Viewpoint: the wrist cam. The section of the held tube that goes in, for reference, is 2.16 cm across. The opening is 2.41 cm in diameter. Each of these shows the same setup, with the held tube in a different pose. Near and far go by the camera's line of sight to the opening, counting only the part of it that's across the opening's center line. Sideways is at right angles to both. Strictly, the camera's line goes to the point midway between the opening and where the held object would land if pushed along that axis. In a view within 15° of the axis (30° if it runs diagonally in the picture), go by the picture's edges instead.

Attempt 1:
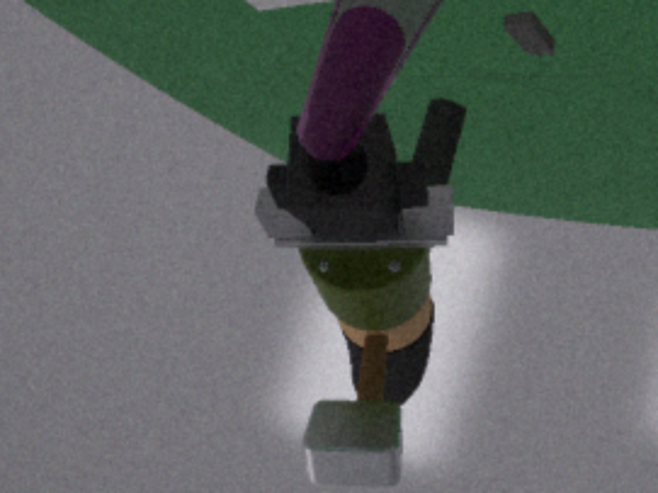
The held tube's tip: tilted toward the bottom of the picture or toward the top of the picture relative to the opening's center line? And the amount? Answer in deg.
down, 2°

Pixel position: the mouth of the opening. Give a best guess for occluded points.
(336, 163)

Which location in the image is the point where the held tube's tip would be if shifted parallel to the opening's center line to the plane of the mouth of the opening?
(337, 149)

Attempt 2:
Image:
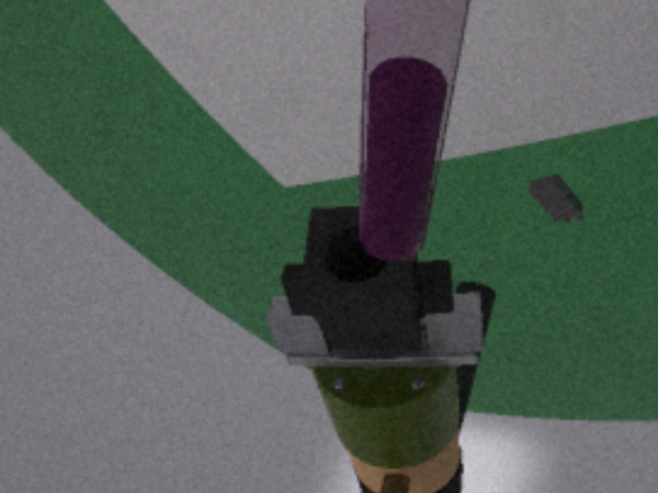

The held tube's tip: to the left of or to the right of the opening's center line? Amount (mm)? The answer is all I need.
right, 14 mm

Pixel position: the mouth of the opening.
(356, 250)

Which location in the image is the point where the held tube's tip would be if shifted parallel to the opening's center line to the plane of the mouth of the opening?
(400, 264)

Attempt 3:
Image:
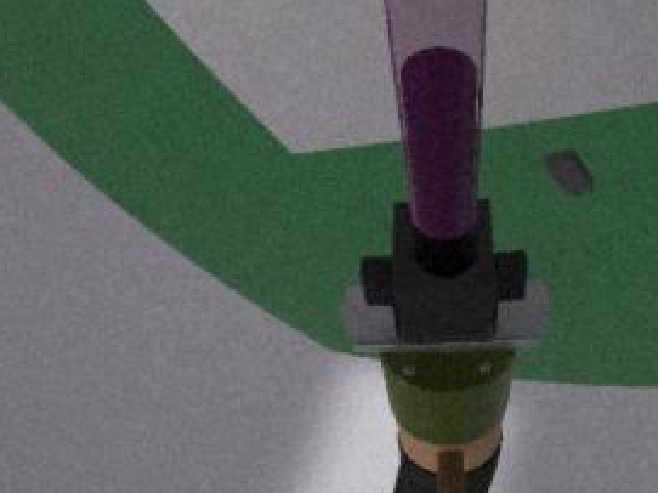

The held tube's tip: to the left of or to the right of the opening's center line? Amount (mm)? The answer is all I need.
0 mm

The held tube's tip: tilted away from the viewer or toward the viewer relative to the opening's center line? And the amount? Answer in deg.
0°

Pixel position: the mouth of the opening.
(445, 246)

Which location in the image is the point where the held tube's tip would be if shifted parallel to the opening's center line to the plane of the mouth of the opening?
(445, 246)

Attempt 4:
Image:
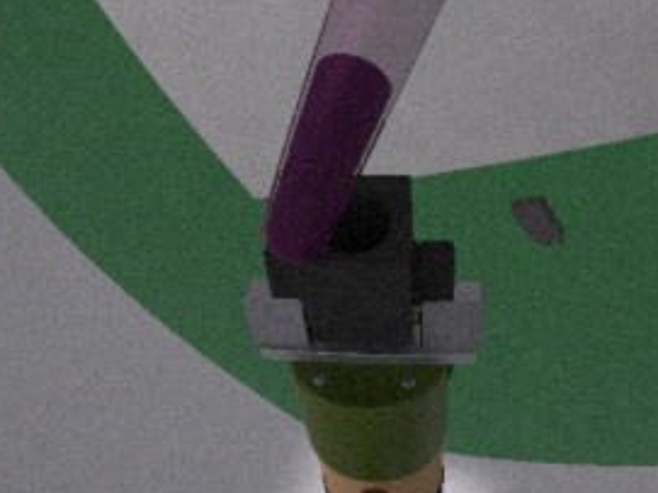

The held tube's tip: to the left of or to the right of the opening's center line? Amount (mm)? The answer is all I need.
left, 20 mm

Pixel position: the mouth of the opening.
(353, 219)

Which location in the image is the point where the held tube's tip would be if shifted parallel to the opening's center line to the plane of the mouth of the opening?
(295, 242)

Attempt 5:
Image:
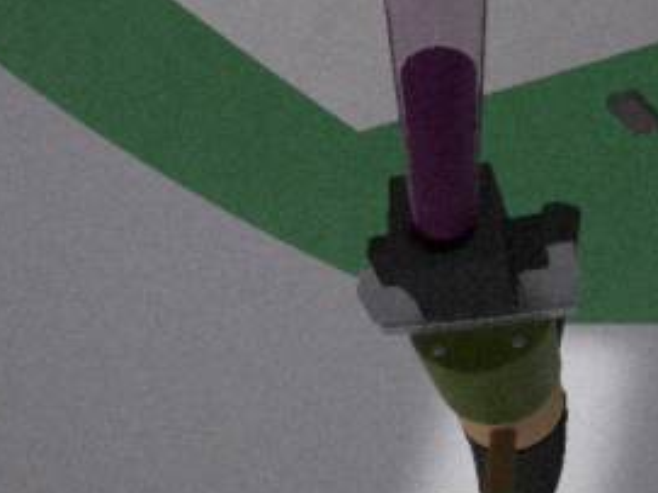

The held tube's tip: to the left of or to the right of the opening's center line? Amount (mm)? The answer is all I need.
right, 2 mm

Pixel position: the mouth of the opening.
(441, 219)

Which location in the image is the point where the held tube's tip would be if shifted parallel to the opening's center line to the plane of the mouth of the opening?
(448, 218)

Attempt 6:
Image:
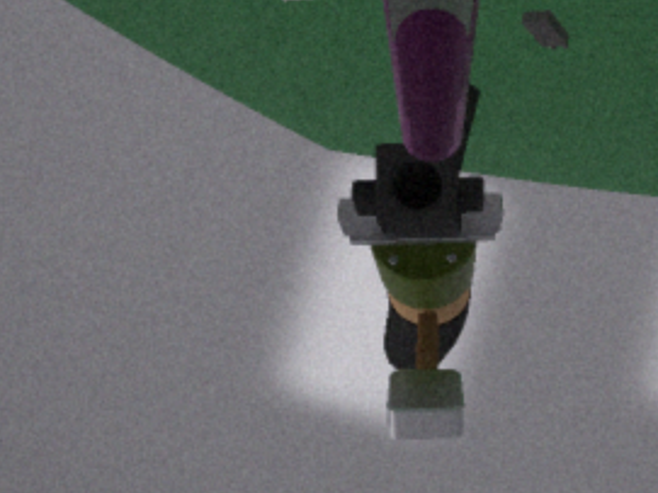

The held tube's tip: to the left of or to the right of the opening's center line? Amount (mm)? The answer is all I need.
right, 9 mm

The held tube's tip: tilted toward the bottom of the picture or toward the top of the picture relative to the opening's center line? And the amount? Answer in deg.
down, 6°

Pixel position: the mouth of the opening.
(417, 184)

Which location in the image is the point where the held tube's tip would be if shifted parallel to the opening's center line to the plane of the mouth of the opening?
(435, 171)

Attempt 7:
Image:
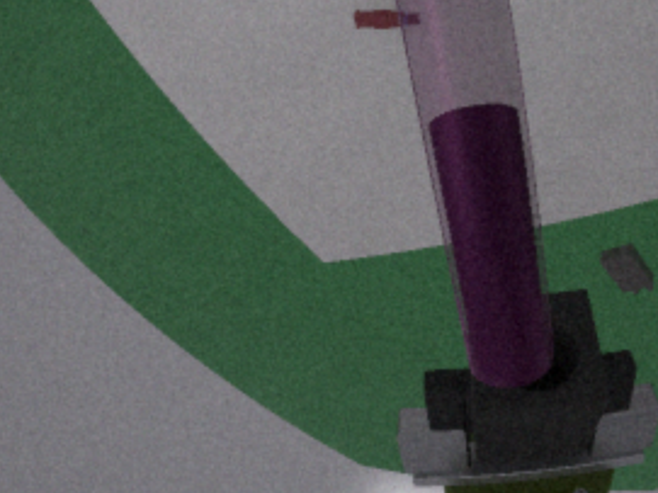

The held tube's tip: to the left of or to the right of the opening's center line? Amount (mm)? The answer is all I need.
left, 7 mm

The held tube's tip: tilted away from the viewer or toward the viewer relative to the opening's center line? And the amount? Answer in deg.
toward, 20°

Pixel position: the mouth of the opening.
(538, 351)

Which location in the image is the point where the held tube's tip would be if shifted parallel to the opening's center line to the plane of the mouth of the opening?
(510, 382)

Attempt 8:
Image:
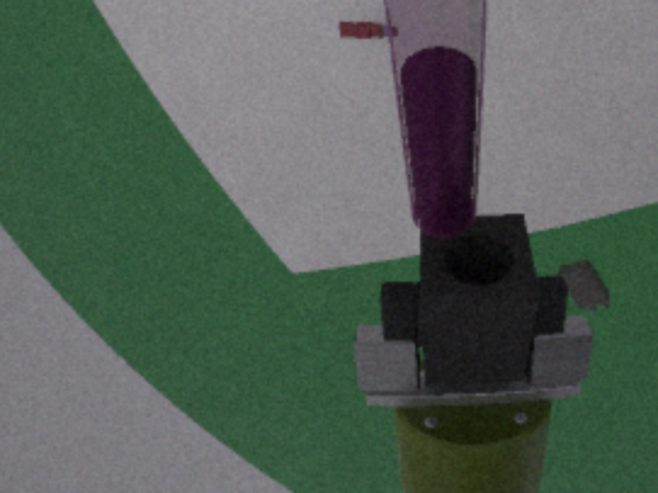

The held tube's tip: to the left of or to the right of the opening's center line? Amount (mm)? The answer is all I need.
left, 12 mm

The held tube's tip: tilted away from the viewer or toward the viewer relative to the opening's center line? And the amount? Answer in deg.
away, 18°

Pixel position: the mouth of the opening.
(479, 254)

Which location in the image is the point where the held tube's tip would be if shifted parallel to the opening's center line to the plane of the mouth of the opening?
(444, 239)
